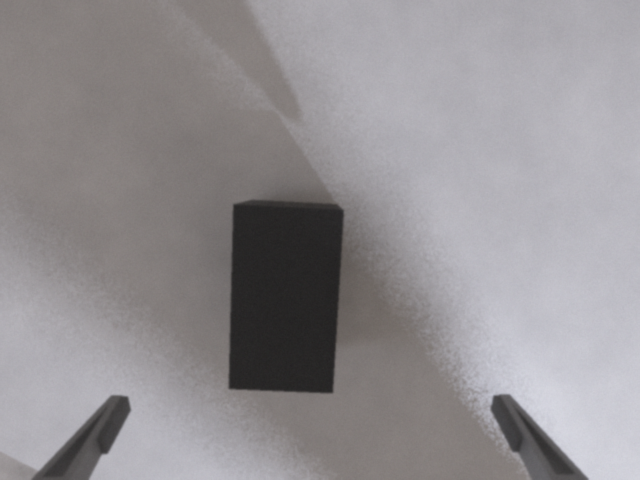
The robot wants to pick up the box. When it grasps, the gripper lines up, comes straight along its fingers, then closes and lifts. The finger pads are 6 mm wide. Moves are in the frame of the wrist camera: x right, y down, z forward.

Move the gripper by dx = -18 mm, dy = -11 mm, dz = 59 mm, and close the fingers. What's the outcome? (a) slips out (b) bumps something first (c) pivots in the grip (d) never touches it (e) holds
e
